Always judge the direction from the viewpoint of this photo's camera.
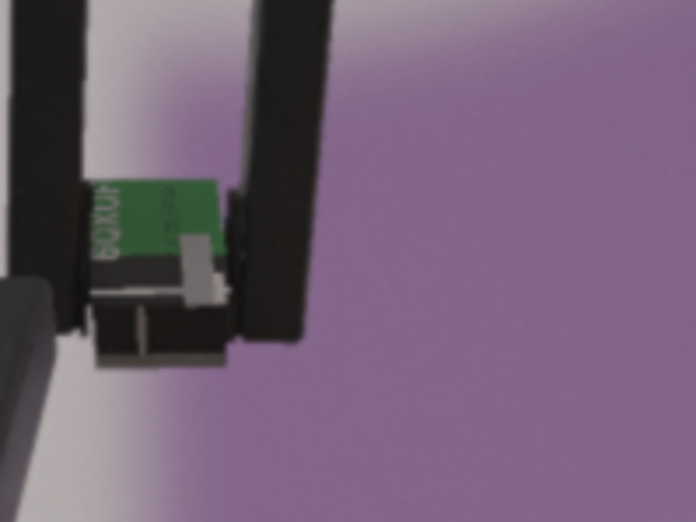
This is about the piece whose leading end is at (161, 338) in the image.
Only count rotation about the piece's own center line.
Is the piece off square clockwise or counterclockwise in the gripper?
Counterclockwise
